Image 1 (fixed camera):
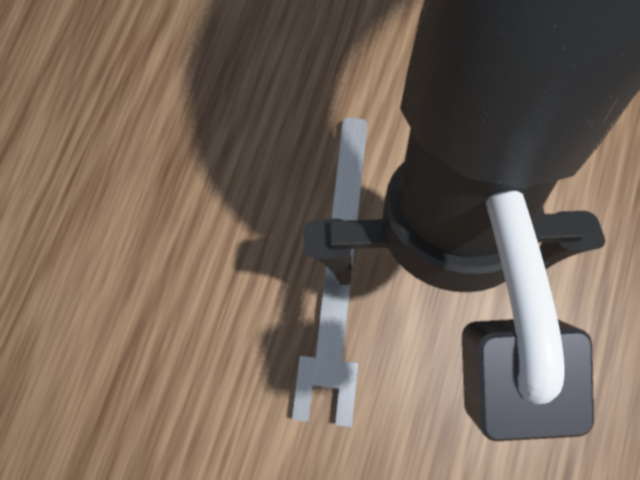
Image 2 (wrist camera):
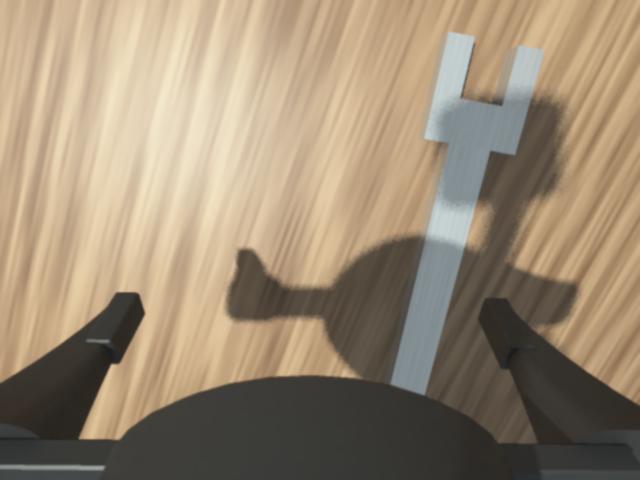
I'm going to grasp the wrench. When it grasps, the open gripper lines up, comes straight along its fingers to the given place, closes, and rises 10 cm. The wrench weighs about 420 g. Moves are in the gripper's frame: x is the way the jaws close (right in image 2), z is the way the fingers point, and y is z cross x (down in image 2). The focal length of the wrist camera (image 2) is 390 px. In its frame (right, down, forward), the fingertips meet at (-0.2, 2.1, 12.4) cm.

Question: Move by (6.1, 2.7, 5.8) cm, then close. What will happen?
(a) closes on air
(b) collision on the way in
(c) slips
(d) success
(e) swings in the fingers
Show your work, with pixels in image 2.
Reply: Open fingertips: (328, 263) and (549, 267)
Their height above the table: 0.8 cm
Way in: clear.
The fingers overlap it by 0.5 cm from their tips.
Width at the pads: 1.9 cm
Once gripped, the pads press on it about 10° from head-on.
Weight: about 420 g
Center of mass: (434, 269)
The pads can hold that.
Answer: d

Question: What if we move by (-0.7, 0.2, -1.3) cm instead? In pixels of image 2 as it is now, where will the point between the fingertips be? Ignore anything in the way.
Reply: (289, 340)

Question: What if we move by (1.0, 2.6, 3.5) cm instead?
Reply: (336, 293)

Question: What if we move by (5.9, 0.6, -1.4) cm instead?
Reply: (510, 355)

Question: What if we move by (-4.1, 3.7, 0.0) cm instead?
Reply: (201, 377)

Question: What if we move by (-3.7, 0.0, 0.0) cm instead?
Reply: (194, 303)

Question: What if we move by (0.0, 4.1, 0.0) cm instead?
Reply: (311, 385)

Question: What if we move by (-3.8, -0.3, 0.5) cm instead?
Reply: (194, 287)
